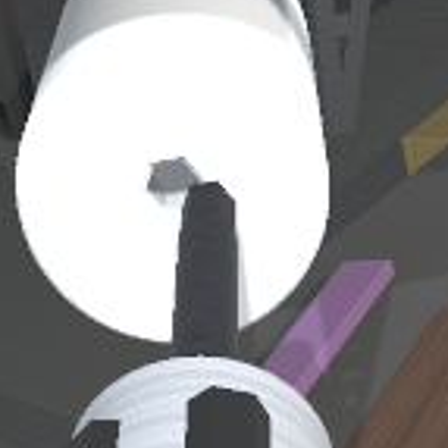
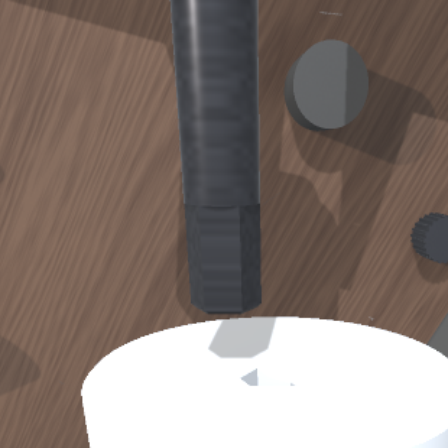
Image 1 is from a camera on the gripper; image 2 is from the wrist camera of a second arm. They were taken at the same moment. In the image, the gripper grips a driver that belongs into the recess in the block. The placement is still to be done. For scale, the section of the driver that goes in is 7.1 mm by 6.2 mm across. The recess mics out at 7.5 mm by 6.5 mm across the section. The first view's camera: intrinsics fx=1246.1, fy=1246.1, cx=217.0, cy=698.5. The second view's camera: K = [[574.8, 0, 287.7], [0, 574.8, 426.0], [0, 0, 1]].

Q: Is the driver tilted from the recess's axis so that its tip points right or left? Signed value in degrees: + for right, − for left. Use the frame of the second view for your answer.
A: 0
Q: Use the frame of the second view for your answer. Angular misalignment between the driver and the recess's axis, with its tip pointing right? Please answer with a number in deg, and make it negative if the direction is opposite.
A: 0
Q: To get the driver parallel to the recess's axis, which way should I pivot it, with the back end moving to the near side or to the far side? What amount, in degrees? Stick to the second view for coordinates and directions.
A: 0 degrees
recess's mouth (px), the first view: (172, 191)
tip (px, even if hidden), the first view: (208, 205)
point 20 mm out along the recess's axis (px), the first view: (167, 258)
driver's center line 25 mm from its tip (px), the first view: (205, 298)
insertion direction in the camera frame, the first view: [0.01, -0.70, 0.72]
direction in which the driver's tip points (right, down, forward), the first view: [0.01, -0.70, 0.72]
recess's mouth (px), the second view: (273, 371)
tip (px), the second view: (226, 307)
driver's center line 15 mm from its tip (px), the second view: (219, 143)
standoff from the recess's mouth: 7.0 mm
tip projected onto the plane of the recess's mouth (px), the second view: (228, 371)
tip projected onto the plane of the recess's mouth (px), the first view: (209, 183)
